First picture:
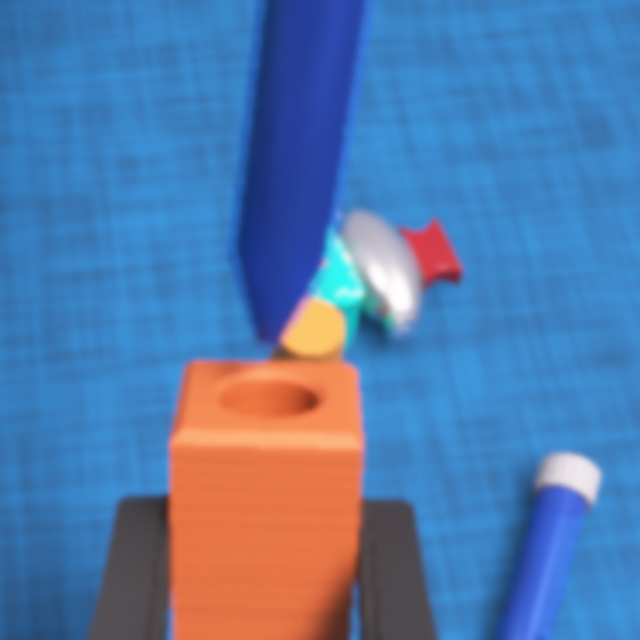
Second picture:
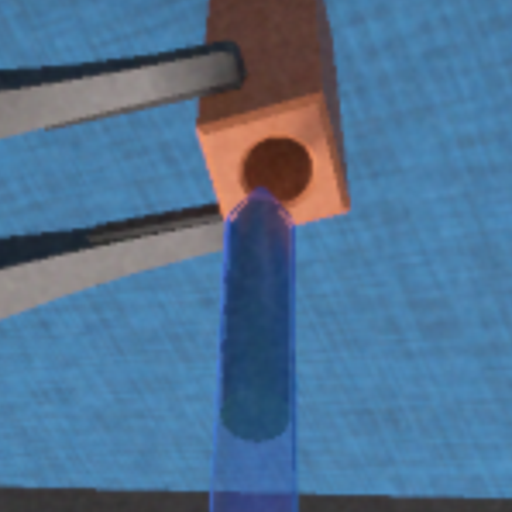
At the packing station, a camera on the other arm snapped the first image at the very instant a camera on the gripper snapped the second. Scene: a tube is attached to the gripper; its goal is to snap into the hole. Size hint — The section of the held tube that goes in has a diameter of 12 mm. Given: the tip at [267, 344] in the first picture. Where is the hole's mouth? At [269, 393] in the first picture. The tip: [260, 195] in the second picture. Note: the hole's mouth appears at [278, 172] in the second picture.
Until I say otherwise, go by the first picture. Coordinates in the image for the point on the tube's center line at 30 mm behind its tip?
[303, 89]

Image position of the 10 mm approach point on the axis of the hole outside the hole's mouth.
[271, 317]

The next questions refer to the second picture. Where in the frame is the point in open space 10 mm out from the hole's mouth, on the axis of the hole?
[278, 197]

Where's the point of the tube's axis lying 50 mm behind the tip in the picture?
[256, 377]

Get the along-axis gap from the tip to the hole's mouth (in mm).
7.8 mm

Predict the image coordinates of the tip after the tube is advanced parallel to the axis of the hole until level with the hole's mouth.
[260, 175]

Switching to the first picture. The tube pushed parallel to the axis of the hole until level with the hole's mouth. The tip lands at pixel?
[266, 404]

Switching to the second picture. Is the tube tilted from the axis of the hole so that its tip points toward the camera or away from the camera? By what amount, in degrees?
Toward, 6 degrees

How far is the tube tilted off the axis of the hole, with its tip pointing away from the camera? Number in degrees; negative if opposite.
-6

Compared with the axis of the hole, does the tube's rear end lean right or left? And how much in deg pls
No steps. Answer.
0 degrees

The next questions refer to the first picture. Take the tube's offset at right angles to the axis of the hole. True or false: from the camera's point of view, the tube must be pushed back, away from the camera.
True

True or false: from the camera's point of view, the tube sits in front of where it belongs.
True
